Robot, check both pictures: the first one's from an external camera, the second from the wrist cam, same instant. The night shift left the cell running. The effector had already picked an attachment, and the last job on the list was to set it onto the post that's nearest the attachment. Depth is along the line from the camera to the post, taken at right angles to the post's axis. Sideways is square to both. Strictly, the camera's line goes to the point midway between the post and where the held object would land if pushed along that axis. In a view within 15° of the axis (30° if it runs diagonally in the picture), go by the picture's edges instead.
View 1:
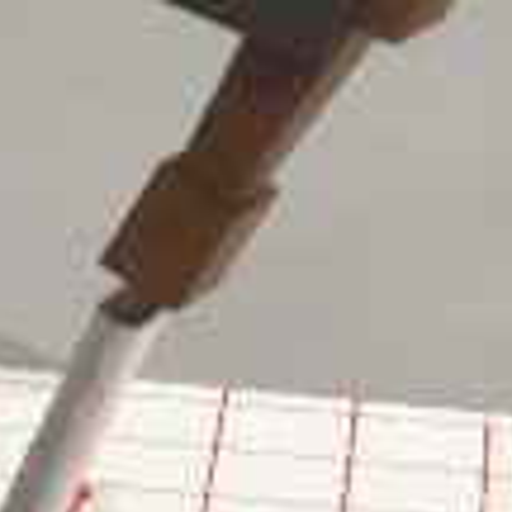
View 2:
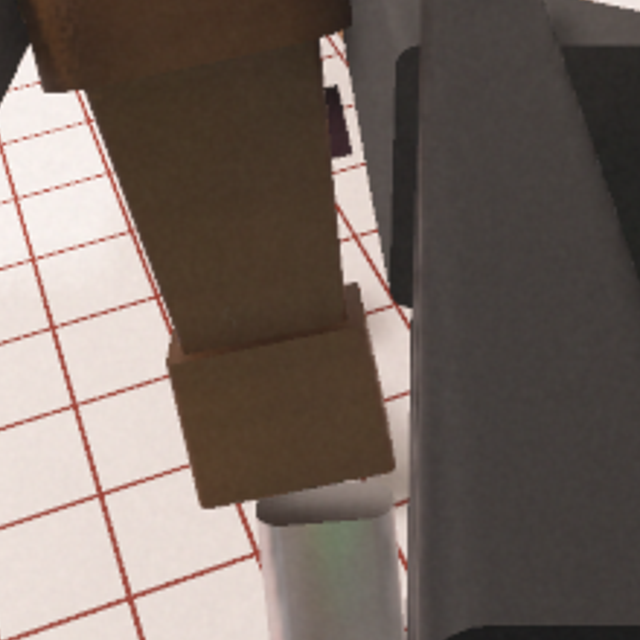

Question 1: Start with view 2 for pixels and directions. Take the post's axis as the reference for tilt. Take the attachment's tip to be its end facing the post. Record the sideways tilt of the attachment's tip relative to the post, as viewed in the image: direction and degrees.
Right, 7°
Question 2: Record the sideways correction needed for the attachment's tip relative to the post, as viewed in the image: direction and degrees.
Left, 7°
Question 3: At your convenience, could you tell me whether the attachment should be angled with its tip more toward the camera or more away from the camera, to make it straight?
Away
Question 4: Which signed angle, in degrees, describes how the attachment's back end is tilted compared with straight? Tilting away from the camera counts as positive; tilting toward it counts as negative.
+5°
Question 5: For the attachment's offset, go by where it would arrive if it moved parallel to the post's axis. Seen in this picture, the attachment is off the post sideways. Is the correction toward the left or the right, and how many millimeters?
Toward the right, 2.1 mm
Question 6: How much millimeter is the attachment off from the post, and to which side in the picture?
2.1 mm to the left
